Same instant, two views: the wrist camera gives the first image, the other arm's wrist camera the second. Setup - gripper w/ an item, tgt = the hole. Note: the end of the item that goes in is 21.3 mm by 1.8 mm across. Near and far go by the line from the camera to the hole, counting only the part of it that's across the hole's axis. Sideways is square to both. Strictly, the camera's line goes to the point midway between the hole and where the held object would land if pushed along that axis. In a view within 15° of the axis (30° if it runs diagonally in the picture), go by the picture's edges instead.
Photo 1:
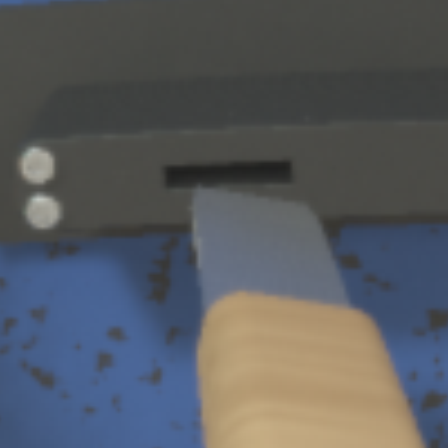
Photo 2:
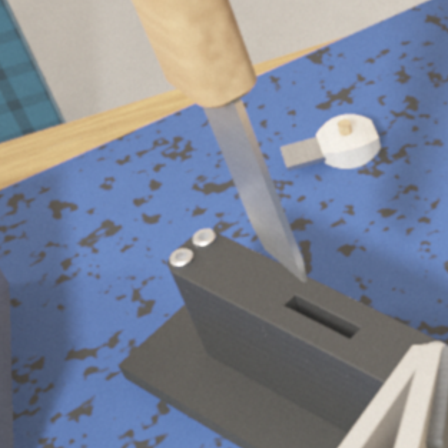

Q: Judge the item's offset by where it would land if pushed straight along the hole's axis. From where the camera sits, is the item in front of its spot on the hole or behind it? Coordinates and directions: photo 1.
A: in front
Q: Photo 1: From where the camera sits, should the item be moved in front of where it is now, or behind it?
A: behind
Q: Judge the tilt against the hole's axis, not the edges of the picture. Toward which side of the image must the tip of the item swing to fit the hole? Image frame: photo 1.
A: Right
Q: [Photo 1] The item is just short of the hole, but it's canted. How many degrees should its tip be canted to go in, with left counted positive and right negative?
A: -5°
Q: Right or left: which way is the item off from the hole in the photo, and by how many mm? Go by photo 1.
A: Right, 4 mm
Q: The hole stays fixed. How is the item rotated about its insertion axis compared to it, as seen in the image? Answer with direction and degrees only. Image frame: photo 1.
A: clockwise 15 degrees
